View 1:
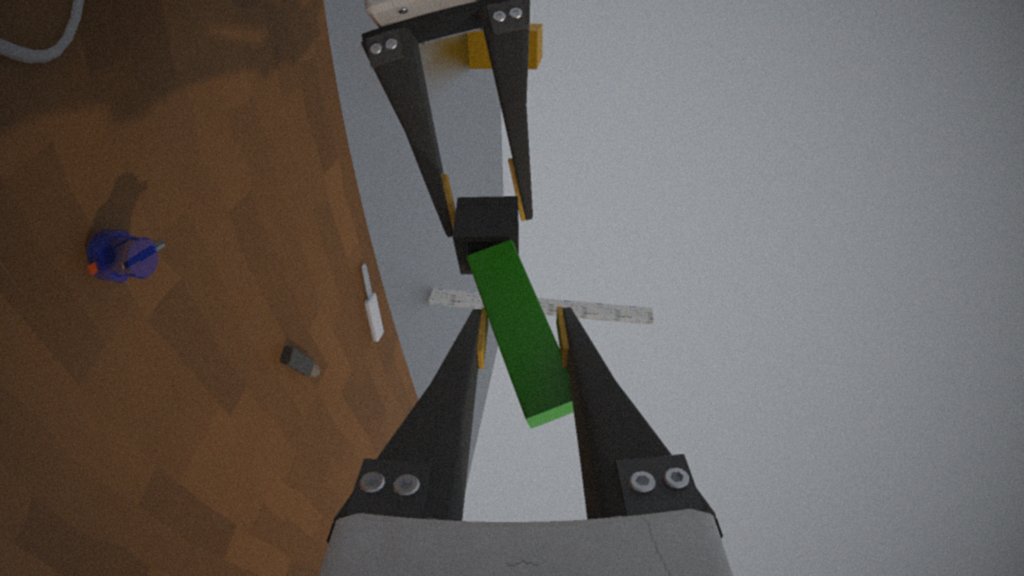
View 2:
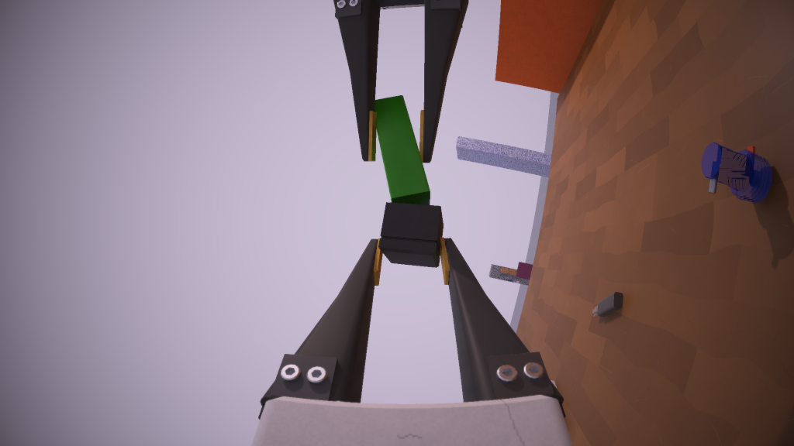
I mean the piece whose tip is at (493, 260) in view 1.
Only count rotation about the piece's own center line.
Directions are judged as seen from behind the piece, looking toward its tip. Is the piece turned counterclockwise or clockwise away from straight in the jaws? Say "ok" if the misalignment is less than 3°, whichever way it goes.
Counterclockwise
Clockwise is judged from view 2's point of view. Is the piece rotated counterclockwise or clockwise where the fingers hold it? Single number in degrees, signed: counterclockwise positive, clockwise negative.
-6
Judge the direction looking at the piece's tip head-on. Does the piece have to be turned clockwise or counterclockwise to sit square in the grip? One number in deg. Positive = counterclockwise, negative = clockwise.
+6
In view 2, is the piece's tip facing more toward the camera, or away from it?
Toward
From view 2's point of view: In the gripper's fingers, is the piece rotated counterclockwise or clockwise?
Clockwise
